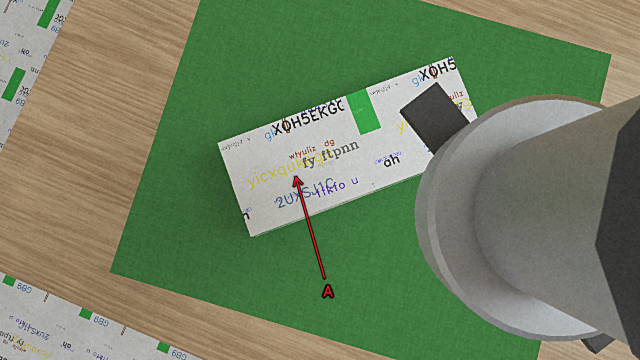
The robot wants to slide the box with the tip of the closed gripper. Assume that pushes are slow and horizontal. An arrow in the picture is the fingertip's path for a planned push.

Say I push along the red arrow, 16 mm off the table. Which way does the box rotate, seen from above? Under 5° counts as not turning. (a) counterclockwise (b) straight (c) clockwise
c
